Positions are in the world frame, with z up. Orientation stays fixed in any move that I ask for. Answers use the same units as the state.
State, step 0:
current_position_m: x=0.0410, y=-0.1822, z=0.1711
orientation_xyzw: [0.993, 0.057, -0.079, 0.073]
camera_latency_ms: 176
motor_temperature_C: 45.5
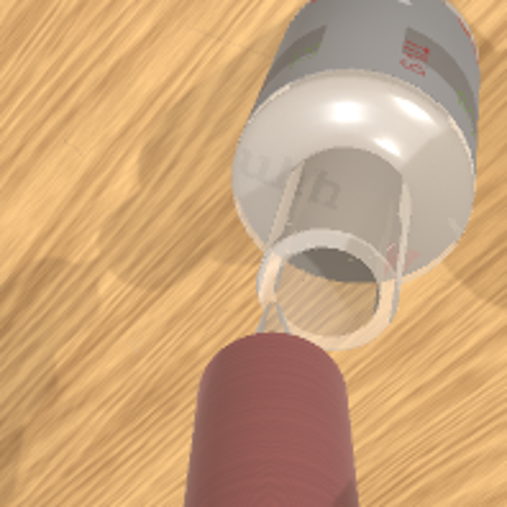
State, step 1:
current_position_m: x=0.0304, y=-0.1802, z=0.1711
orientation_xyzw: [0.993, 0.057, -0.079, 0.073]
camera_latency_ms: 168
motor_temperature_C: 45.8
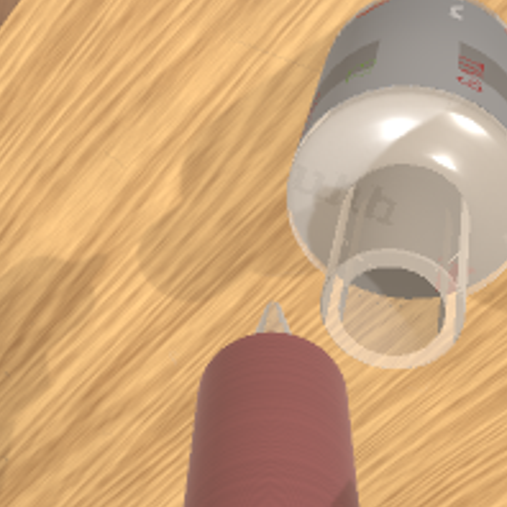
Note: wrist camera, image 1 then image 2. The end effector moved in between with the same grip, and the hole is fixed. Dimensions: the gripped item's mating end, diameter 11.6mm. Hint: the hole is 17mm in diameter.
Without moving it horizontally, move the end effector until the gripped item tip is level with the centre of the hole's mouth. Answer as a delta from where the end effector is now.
x=0.0000, y=0.0000, z=-0.0014
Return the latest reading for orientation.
[0.993, 0.057, -0.079, 0.073]
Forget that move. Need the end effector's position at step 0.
x=0.0410, y=-0.1822, z=0.1711
